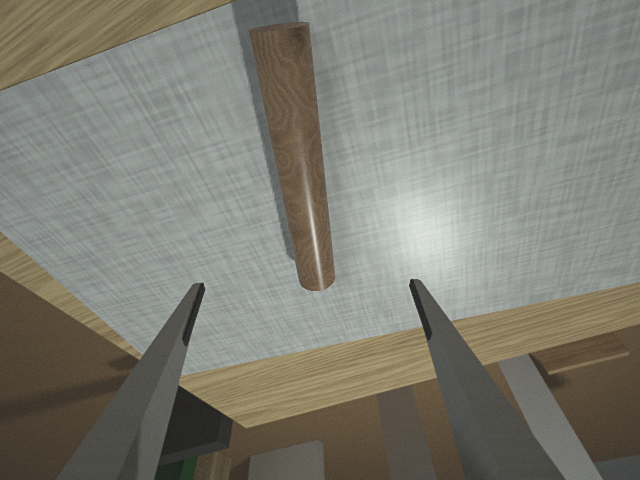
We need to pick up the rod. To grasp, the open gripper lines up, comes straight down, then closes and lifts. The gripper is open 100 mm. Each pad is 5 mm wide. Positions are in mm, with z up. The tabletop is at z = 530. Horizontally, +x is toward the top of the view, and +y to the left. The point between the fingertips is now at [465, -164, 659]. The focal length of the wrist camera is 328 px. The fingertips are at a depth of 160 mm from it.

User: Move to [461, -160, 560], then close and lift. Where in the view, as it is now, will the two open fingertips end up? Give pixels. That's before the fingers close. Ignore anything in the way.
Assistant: [233, 189] and [370, 188]

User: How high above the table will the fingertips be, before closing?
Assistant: 30 mm

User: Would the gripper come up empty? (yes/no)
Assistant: yes

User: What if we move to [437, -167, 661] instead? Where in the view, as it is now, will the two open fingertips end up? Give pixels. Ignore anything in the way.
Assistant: [221, 325] and [407, 321]

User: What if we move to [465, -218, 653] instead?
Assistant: [317, 274] and [512, 270]

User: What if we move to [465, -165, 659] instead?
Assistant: [207, 285] and [411, 282]

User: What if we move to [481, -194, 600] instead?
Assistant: [273, 192] and [439, 191]
